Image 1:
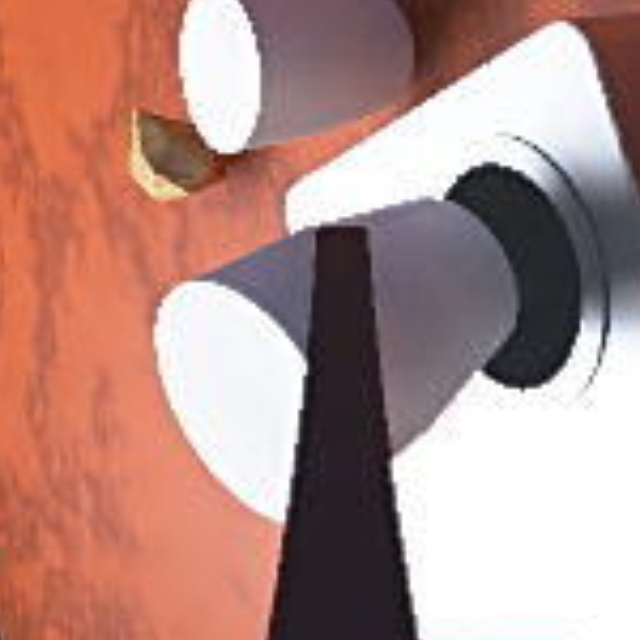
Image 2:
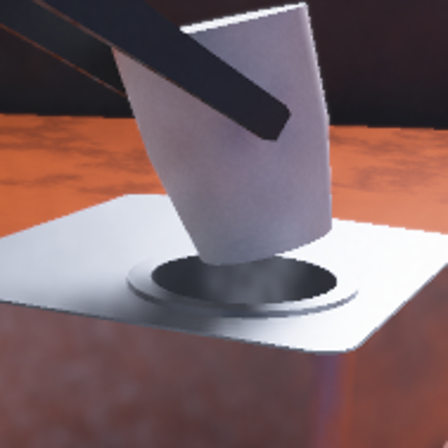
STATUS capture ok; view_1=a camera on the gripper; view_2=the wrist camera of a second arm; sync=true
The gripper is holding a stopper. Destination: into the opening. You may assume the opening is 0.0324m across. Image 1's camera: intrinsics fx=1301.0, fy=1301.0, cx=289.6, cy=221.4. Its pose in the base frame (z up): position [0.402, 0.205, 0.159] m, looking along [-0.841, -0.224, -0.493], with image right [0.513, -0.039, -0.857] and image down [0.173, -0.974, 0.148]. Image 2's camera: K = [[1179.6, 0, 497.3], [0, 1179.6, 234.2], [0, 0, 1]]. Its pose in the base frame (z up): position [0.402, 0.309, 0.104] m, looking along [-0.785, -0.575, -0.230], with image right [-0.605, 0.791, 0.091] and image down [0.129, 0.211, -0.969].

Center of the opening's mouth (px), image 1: [501, 277]
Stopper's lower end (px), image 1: [448, 274]
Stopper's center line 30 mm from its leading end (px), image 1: [297, 371]
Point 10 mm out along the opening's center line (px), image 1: [443, 289]
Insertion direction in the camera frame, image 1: [0.86, -0.15, 0.49]
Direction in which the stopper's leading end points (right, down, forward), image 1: [0.71, -0.38, 0.59]
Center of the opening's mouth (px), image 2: [245, 276]
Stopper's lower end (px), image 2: [267, 242]
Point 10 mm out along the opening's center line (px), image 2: [248, 221]
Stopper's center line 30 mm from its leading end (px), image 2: [223, 77]
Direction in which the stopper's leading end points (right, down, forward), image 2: [0.20, 0.95, 0.25]
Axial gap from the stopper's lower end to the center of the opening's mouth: 5.8 mm
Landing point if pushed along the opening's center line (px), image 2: [266, 273]
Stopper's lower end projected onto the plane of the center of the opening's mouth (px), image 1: [481, 268]
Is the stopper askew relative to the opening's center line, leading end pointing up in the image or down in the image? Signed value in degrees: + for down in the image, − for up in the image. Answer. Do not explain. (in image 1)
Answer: -15
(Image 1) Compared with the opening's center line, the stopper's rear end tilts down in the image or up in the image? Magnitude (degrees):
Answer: Down, 15 degrees
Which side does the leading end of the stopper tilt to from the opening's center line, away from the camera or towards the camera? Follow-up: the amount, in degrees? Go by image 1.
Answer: Away, 7 degrees
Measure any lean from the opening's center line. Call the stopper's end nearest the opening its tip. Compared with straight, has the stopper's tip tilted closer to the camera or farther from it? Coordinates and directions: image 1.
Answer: Farther from the camera.
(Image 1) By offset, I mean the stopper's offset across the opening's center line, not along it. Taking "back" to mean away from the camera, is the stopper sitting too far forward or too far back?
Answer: too far back
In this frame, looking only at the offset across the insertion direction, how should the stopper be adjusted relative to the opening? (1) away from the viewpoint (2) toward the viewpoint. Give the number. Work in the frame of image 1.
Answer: 2
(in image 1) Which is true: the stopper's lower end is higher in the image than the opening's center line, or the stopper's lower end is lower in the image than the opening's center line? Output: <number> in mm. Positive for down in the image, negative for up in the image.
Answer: -1.9
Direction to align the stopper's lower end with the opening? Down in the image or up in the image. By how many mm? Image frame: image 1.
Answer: Down, 1.9 mm
